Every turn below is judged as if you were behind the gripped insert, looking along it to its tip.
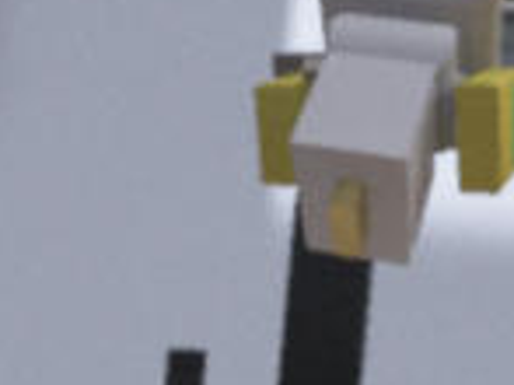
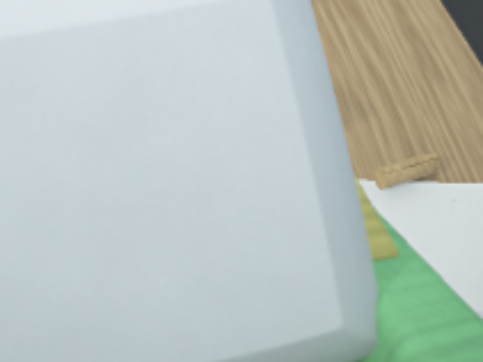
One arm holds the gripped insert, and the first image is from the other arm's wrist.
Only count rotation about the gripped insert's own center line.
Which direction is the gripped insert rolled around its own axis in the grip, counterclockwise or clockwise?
Counterclockwise
